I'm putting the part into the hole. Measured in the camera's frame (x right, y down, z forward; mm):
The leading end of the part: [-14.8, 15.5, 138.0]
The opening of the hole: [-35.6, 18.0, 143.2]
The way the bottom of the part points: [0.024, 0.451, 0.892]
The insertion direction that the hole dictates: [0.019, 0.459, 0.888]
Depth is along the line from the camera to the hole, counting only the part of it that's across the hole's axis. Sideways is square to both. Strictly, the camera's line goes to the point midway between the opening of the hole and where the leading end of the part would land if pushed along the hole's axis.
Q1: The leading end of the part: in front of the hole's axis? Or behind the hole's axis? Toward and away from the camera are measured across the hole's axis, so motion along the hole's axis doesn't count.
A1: in front

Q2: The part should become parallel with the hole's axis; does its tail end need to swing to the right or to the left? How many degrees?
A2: right, 1°

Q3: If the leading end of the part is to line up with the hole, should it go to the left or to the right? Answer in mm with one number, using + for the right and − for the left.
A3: -18.2
